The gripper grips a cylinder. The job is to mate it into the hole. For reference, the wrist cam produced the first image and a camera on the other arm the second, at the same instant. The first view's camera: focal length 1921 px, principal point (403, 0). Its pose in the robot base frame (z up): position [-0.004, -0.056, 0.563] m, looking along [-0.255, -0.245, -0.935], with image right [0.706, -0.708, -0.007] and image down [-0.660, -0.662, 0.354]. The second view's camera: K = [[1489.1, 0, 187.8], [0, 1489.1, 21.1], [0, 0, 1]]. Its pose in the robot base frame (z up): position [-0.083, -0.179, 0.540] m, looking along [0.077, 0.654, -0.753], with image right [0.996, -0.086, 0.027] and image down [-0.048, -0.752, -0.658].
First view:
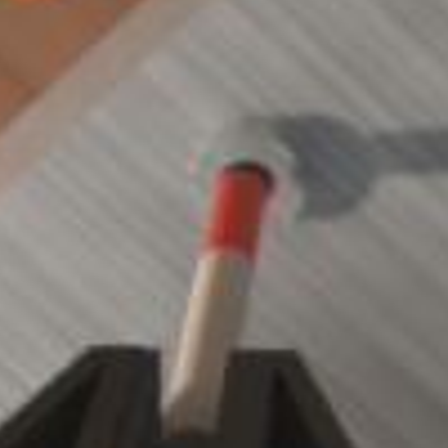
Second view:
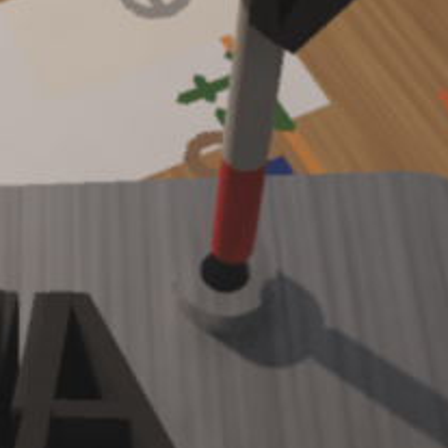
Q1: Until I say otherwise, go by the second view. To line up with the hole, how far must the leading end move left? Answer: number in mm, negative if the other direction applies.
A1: 0.5
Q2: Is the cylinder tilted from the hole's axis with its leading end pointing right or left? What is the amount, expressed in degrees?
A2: 1.5 degrees left
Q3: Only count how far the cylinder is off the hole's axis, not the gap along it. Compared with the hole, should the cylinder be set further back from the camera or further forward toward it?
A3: Further forward
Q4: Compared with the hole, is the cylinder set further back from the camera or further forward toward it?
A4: Further back
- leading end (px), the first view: (241, 192)
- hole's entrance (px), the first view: (247, 186)
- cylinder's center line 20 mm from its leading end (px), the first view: (220, 299)
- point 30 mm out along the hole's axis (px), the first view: (213, 366)
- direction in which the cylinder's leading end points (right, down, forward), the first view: [0.00, -0.32, 0.95]
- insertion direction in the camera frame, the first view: [0.01, -0.35, 0.94]
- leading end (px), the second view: (232, 245)
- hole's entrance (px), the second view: (225, 270)
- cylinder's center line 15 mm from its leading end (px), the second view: (244, 154)
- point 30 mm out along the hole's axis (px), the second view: (241, 87)
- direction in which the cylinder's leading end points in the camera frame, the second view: [-0.05, 0.67, 0.74]
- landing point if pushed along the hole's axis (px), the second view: (230, 262)
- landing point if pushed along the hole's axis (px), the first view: (244, 175)
